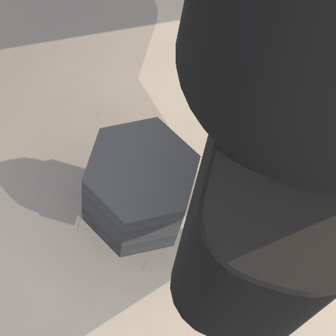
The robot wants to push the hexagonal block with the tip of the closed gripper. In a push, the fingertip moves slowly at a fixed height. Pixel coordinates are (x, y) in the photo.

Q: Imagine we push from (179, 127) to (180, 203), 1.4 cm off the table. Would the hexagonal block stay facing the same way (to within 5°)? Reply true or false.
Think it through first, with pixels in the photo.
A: In the photo, it goes mostly down.
The center of mass is at (138, 189). Projected to the push's height, it's at (137, 194).
The push's line passes right of the center of mass.
Pushing down, right of the center of mass, turns it clockwise.
Answer: false
